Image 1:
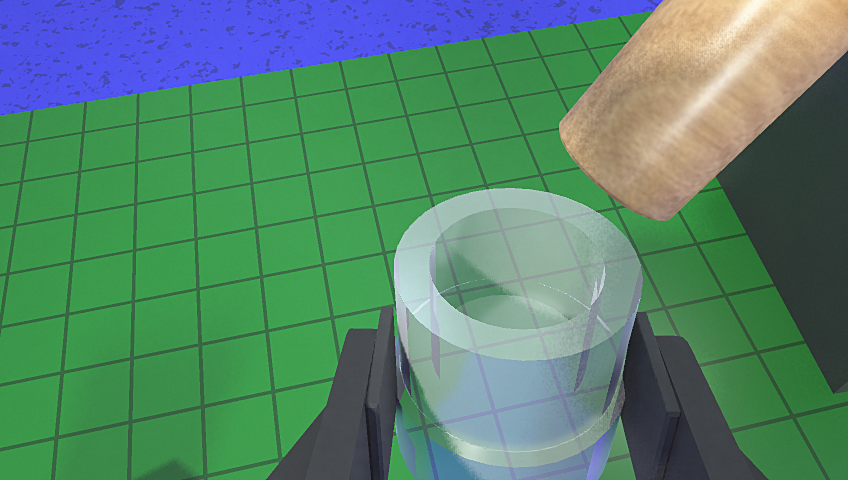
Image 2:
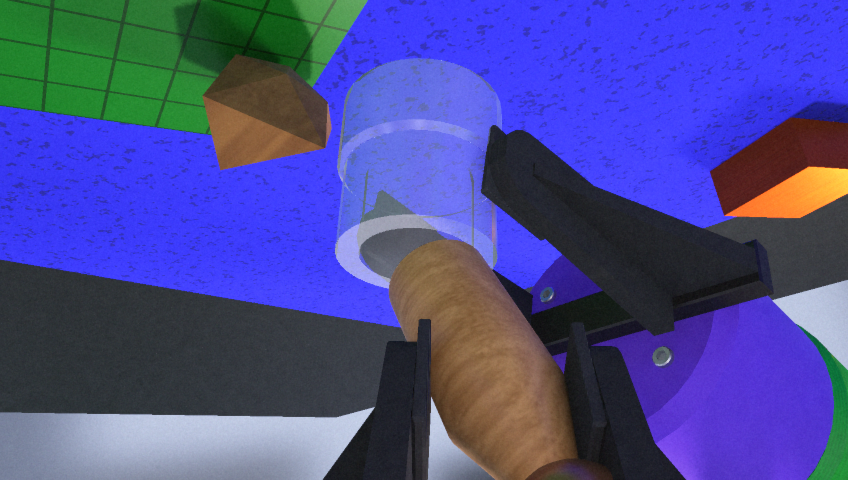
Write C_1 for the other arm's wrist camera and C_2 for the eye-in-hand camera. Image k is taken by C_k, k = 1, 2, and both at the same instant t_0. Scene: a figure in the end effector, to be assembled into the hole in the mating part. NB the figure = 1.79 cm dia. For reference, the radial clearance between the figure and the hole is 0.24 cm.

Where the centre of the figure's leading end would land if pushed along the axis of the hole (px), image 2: (439, 227)
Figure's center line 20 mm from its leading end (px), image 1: (738, 37)
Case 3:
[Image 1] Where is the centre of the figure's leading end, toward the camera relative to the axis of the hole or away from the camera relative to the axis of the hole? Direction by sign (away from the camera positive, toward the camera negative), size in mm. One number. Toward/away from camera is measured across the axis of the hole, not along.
7
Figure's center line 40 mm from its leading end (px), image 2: (535, 456)
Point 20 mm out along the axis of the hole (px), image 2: (411, 354)
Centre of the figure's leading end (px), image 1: (613, 170)
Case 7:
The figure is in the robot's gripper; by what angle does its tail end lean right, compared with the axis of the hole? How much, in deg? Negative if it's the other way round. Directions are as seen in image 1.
32
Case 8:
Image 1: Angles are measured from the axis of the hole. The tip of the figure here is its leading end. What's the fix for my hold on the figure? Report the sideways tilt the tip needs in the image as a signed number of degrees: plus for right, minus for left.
32°
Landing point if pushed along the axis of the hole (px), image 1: (600, 238)
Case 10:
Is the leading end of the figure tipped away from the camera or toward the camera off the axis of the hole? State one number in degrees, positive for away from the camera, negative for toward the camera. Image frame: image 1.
-13
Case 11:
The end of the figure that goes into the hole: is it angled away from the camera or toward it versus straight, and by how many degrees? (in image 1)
Toward the camera, 13°
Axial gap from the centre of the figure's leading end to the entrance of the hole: 11 mm
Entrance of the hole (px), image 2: (416, 257)
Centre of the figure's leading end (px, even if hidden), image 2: (437, 282)
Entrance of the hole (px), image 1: (516, 262)
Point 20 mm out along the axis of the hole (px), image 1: (527, 131)
